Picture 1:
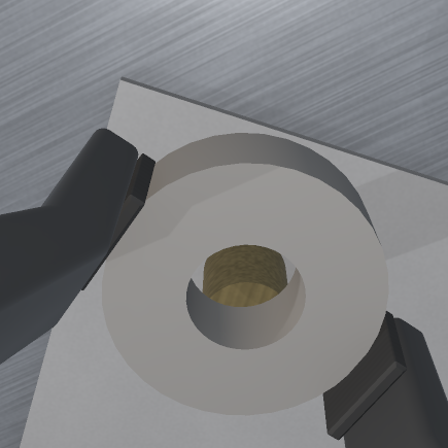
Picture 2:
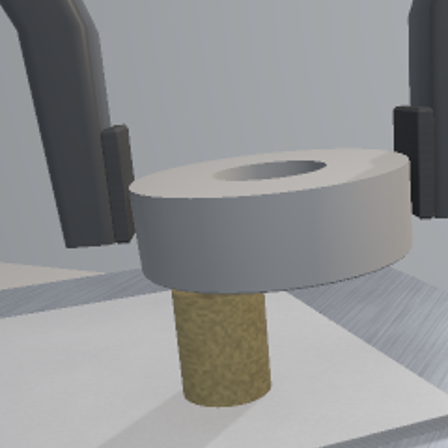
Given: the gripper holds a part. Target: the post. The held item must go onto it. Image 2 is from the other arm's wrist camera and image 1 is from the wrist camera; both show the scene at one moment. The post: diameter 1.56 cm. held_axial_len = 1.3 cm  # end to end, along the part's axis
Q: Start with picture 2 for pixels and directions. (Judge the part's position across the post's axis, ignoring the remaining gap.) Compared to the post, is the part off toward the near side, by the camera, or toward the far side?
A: Toward the near side, 11.9 mm.
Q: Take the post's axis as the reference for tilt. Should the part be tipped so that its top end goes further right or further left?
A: right
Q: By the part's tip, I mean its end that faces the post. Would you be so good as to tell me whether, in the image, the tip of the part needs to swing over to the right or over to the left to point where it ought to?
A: It needs to swing 2° over to the left.
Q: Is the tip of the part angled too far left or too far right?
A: Too far right
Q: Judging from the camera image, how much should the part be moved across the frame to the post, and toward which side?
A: 10.0 mm toward the left
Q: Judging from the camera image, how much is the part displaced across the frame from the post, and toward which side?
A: 10.0 mm toward the right
